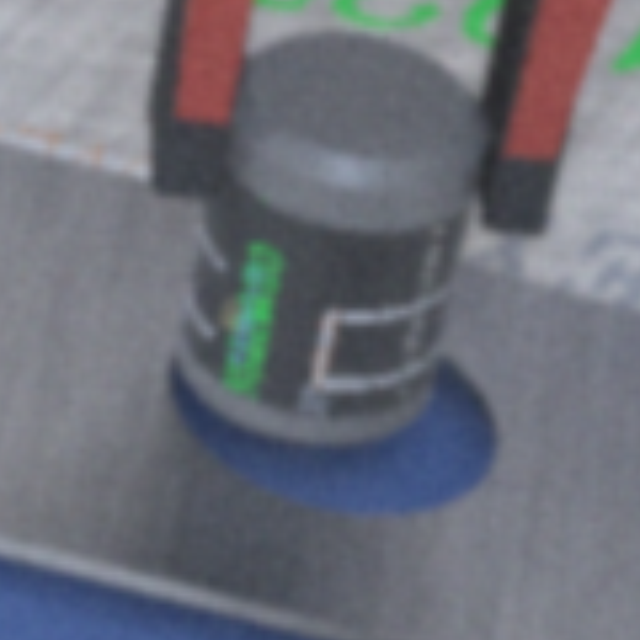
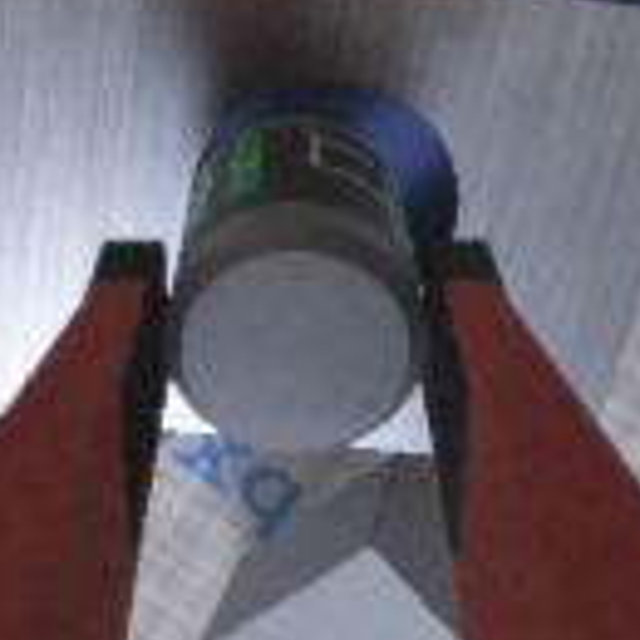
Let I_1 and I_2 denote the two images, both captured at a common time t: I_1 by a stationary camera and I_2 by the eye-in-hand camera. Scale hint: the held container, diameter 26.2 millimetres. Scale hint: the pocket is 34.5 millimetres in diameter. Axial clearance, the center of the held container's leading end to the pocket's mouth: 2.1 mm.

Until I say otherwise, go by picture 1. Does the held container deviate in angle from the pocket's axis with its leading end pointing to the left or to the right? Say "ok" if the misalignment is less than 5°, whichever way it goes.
ok
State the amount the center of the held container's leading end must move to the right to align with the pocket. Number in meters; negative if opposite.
0.0040
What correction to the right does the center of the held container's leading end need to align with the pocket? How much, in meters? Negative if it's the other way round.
0.0040
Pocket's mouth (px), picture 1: [333, 406]
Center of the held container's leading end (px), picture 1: [301, 378]
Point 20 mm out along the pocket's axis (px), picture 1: [381, 250]
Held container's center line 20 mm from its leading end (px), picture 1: [334, 219]
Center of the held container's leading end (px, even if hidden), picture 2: [295, 211]
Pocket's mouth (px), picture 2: [324, 210]
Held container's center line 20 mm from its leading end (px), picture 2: [295, 284]
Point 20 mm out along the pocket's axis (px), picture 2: [341, 282]
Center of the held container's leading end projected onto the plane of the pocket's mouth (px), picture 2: [294, 204]
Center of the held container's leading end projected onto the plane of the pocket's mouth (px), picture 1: [296, 394]
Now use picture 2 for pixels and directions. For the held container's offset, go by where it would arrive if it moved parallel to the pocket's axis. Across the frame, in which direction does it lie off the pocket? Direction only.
left
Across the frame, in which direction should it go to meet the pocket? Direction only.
right
